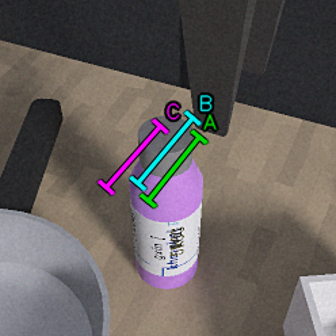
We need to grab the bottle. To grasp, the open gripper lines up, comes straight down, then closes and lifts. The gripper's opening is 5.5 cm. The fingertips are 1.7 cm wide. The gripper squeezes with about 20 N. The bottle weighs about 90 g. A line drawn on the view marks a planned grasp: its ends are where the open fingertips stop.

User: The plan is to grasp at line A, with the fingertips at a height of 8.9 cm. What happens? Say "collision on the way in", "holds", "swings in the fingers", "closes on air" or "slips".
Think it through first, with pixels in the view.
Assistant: Open fingertips: (148, 200) and (199, 137)
Way in: clear.
The fingers overlap it by 2.4 cm from their tips.
Width at the pads: 3.2 cm
Once gripped, the pads press on it about 25° from head-on.
Weight: about 90 g
Center of mass: (166, 214), 0.4 cm horizontally from the middle of where it's gripped
The pads can hold that.
Answer: holds
